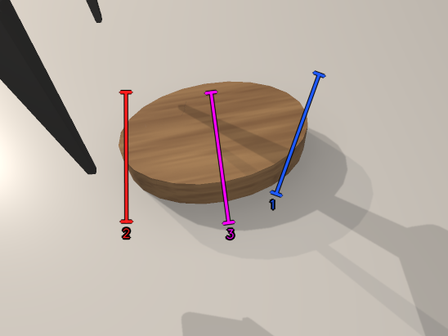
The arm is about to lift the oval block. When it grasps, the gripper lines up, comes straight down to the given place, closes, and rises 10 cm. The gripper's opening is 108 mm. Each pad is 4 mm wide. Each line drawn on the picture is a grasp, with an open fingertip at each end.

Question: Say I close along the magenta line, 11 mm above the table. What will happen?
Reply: It's held firmly, and lifts cleanly.
